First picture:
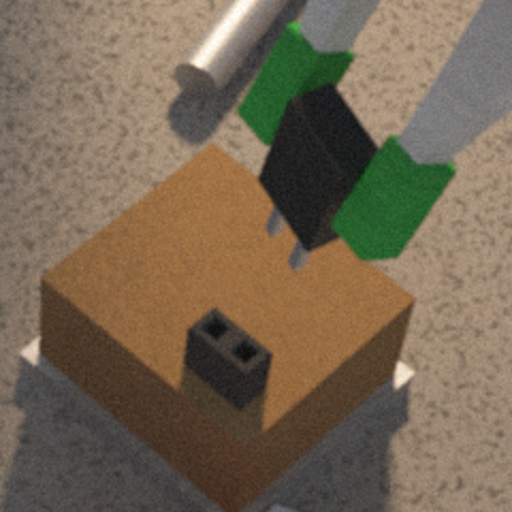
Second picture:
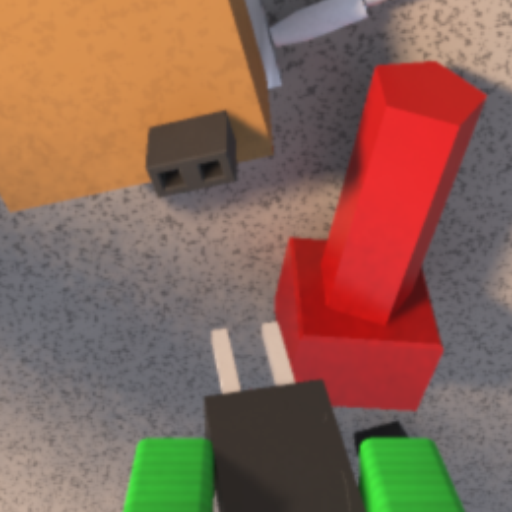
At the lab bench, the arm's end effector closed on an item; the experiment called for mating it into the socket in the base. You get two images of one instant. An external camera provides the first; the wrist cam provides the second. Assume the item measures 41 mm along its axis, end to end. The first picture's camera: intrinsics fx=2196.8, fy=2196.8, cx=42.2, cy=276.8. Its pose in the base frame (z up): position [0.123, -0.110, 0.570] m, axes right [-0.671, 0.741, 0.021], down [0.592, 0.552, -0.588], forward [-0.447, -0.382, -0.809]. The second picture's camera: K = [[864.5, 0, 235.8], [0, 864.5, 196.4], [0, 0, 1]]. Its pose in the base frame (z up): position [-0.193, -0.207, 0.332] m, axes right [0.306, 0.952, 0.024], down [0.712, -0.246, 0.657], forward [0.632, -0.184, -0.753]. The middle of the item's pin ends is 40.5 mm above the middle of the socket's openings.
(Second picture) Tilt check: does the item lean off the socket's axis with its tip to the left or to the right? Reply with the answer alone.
left

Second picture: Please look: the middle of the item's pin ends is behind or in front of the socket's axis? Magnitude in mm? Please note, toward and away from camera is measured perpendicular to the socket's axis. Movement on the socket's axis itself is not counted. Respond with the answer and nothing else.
in front, 2 mm

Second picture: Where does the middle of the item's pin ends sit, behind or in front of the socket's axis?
in front

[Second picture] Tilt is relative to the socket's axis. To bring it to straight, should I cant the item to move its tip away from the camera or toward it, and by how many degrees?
Tip toward the camera, 2°

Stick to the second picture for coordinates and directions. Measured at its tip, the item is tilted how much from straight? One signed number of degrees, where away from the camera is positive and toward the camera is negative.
+2°

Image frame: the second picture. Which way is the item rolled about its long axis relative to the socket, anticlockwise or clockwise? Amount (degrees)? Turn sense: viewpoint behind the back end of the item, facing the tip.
clockwise, 15°

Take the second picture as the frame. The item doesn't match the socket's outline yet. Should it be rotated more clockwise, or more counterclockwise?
It should be rotated more counterclockwise.

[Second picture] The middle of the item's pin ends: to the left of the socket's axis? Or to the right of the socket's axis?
right

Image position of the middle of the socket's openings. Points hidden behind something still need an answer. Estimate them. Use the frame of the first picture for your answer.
(230, 340)

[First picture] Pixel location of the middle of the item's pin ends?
(284, 247)

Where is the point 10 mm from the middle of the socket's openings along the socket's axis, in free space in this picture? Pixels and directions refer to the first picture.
(234, 311)

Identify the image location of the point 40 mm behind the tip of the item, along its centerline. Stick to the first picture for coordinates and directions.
(336, 130)

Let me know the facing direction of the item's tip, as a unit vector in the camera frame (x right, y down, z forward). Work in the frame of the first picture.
[-0.12, 0.48, 0.87]

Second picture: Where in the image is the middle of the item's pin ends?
(244, 331)

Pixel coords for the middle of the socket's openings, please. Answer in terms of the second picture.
(191, 175)

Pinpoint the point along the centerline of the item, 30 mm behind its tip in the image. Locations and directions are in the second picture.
(287, 504)

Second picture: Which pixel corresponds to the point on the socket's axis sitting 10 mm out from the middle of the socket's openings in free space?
(190, 210)

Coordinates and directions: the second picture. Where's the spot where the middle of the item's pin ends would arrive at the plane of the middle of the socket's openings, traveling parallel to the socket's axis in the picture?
(237, 167)

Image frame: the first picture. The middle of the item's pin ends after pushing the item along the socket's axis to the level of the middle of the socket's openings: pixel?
(262, 368)

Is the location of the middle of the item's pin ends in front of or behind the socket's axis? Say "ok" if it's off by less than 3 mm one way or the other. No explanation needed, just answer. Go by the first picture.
in front

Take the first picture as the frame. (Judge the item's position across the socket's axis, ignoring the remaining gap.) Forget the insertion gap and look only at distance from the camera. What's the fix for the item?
Move it away from the camera.

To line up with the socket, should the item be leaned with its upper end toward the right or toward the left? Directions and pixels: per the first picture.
Its upper end should be leaned toward the left.

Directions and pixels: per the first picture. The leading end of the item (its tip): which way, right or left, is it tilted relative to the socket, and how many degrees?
Left, 7°
